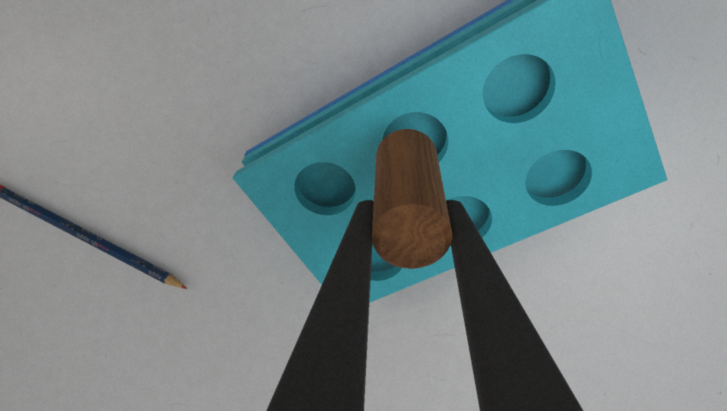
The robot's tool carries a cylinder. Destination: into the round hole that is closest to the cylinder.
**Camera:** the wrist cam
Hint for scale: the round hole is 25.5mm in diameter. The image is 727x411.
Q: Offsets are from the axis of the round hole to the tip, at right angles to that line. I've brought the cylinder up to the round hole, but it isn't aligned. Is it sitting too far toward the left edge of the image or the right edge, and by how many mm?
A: The left edge, 4 mm

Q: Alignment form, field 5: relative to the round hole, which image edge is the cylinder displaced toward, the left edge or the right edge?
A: Left edge

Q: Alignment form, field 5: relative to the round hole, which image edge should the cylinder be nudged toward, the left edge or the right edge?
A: Right edge

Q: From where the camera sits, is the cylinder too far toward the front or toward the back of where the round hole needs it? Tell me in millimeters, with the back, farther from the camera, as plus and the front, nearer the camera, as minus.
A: -4 mm

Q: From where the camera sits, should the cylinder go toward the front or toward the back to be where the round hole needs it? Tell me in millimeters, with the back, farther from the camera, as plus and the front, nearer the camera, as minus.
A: +4 mm

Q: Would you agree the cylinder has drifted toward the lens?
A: Yes
